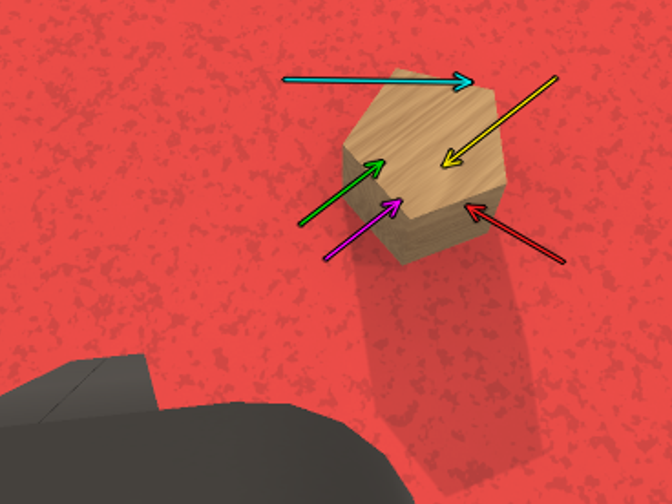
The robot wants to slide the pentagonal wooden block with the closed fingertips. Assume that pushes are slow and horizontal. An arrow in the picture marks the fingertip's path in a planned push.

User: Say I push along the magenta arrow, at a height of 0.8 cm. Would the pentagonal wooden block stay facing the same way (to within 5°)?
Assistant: Yes.
